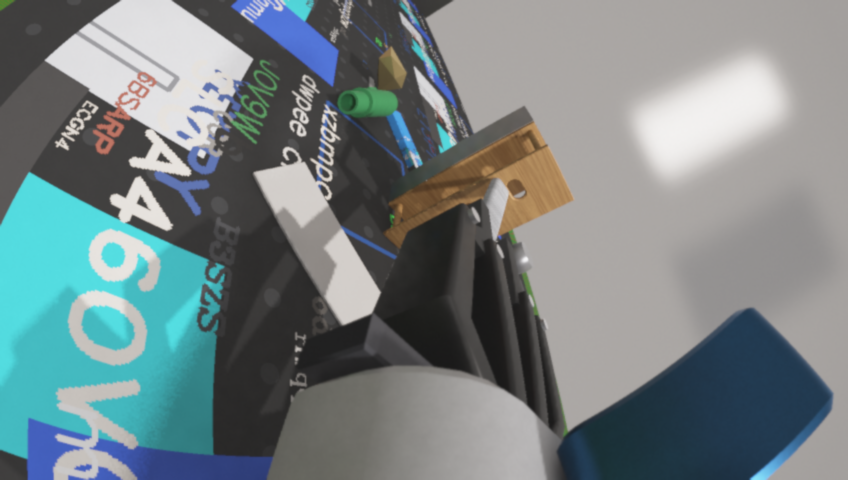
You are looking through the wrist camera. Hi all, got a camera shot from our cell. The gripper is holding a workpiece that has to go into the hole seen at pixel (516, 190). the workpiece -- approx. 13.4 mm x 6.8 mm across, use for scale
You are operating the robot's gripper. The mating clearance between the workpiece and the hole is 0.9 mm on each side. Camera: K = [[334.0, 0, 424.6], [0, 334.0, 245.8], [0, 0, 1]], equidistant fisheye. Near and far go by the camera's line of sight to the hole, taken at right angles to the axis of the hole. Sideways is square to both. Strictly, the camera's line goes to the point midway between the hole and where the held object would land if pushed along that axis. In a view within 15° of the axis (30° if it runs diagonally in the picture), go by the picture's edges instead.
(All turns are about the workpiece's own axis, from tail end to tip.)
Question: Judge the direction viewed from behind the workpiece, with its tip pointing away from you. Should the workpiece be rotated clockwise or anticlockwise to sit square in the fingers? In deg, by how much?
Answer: 7° clockwise

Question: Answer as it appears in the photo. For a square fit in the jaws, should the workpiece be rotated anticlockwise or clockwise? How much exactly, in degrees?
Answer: 7° clockwise

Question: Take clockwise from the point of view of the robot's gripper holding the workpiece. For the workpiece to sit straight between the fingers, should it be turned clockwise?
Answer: yes
